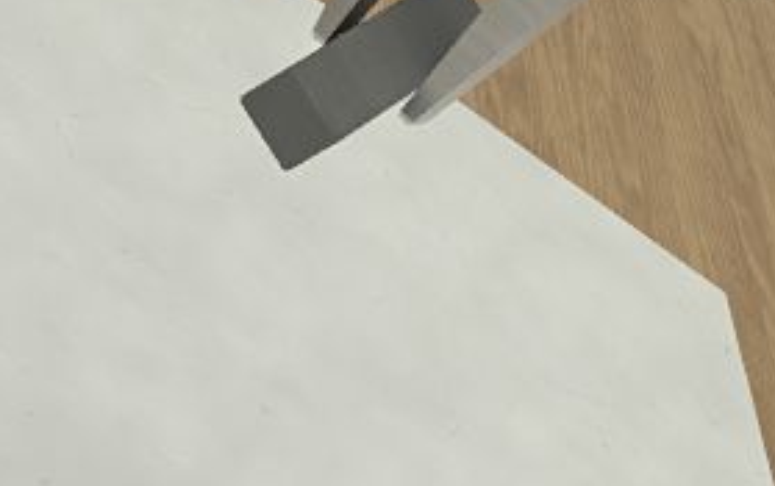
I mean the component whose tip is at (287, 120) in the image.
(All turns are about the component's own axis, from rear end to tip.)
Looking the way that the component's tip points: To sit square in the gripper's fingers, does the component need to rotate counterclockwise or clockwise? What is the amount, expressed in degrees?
Clockwise, 20°
